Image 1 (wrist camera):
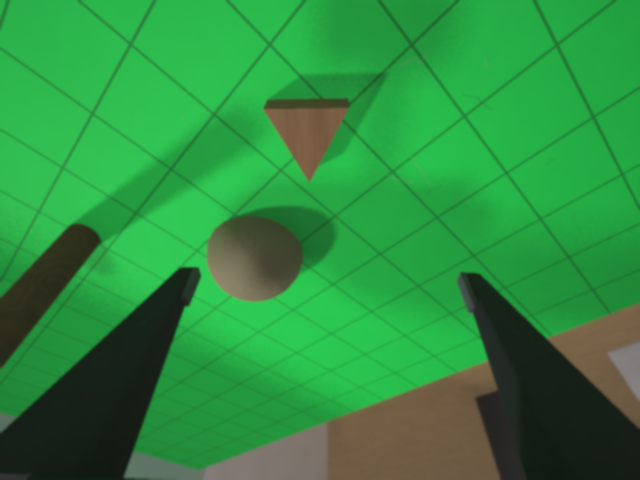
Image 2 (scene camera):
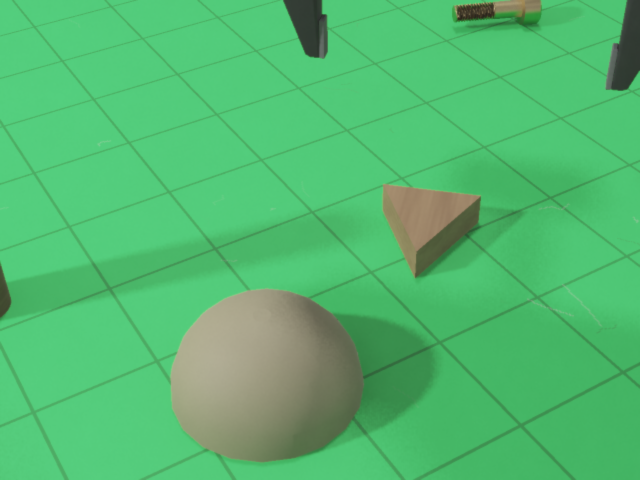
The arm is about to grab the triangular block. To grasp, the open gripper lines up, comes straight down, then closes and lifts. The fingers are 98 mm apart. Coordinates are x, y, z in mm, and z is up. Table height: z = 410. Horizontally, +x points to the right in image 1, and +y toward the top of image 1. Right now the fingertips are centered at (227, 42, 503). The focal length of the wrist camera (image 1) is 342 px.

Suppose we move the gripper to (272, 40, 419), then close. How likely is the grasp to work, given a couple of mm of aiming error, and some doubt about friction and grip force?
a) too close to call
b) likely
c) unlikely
c
